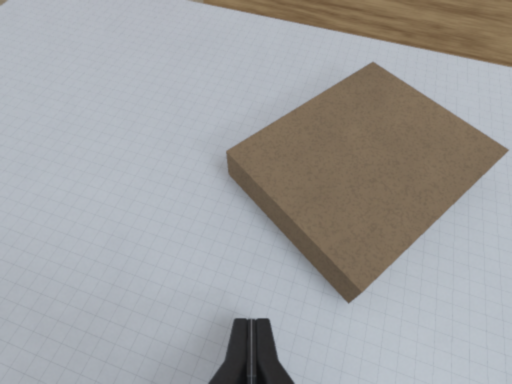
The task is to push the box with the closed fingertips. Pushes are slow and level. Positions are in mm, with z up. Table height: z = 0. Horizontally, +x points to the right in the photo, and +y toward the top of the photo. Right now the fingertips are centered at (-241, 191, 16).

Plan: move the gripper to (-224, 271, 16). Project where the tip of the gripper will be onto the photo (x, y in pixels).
(281, 184)

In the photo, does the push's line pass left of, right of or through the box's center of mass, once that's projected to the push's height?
Left of it

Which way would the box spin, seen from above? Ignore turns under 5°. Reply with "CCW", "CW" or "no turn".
CW
